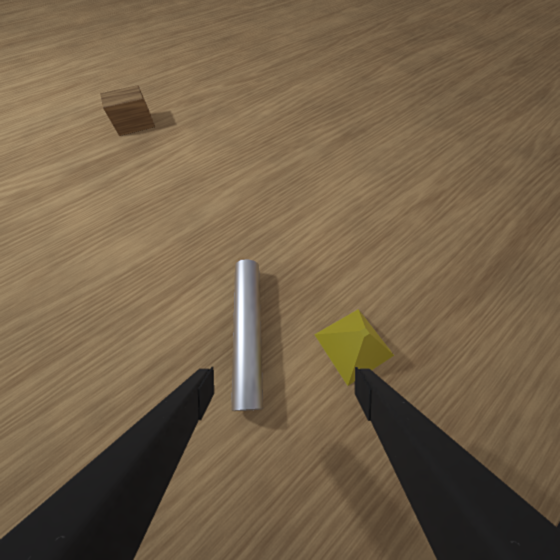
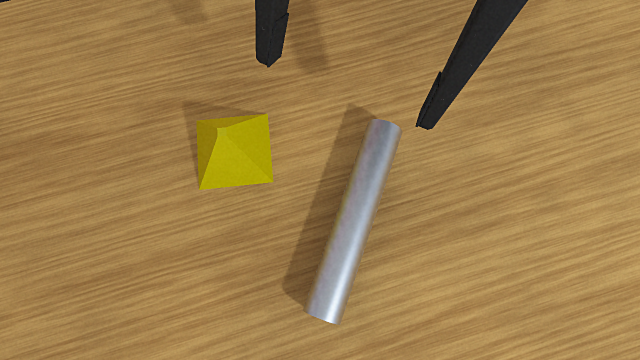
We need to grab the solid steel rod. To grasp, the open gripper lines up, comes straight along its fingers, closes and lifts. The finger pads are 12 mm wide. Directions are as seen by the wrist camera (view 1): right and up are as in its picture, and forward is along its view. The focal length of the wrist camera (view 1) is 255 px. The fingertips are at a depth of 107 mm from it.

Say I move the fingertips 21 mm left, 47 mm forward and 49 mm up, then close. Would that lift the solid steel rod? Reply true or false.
false

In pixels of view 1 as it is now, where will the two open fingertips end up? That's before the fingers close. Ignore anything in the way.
(199, 269) and (297, 268)

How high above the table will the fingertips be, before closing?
34 mm
